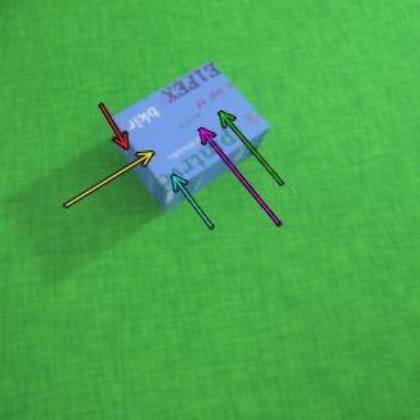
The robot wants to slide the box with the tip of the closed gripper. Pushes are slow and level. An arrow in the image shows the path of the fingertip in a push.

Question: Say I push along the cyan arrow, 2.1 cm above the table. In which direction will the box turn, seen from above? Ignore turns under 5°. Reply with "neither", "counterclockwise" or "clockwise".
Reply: clockwise
